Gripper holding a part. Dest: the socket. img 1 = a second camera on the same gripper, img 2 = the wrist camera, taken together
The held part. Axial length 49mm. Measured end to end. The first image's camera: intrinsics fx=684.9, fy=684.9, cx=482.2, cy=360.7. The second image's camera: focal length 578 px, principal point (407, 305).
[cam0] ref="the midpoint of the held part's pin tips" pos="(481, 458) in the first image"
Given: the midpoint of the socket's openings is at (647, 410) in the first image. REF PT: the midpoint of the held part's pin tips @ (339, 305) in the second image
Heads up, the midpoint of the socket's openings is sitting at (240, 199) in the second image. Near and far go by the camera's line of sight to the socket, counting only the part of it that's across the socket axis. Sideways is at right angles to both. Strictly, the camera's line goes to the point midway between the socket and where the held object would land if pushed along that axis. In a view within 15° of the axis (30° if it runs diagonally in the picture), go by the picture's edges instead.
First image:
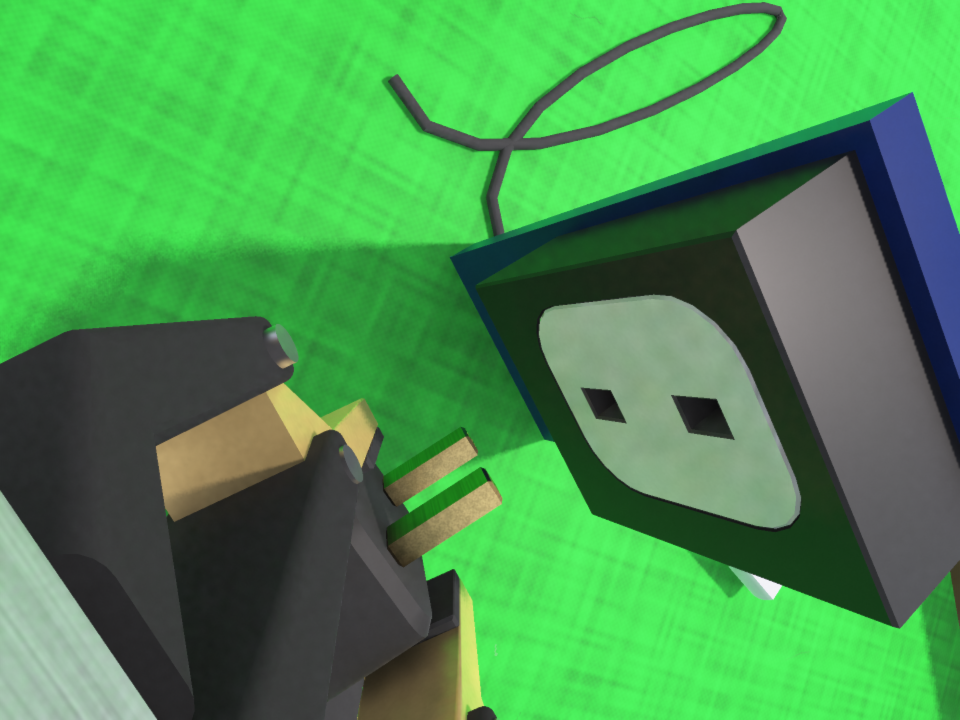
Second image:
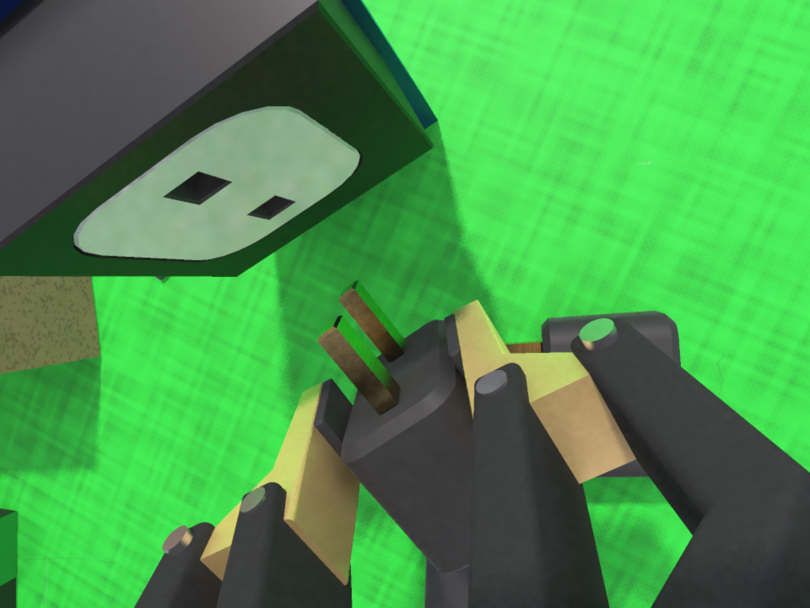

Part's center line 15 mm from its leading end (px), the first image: (402, 509)
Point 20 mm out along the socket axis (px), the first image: (544, 489)
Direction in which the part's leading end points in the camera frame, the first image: [0.84, -0.54, 0.04]
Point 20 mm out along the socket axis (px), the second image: (302, 312)
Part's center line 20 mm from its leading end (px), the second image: (403, 385)
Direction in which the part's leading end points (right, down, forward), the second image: [-0.60, -0.77, -0.22]
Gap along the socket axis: 19.3 mm
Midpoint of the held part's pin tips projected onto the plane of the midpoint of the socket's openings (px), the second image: (289, 216)
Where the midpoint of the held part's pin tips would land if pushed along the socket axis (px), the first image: (569, 395)

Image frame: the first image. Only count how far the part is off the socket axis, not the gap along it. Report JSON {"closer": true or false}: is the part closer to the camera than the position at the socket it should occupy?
{"closer": false}

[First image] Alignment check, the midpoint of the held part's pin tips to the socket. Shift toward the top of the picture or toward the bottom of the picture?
Down

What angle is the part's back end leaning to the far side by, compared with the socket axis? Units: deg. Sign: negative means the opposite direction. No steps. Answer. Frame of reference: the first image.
18

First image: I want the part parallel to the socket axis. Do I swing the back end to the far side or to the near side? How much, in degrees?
18° to the near side

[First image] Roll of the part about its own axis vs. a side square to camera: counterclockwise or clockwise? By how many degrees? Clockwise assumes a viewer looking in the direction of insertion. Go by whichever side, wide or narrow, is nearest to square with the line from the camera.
21° clockwise

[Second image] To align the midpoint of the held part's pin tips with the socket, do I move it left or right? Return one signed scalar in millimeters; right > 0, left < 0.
-5.8

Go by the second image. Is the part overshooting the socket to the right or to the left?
right
